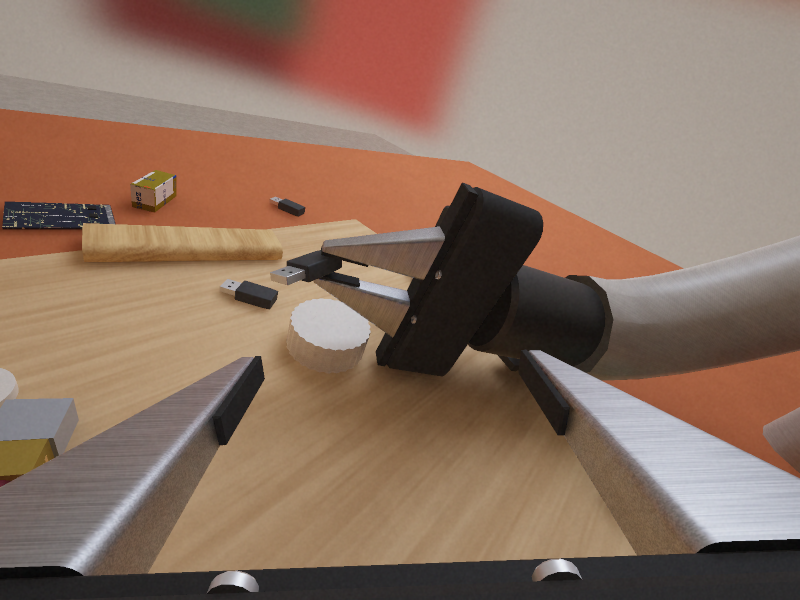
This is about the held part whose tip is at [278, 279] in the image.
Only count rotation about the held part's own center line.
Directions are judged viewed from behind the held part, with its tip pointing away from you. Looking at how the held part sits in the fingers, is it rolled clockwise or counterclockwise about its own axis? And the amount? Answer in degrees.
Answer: clockwise, 24.0 degrees
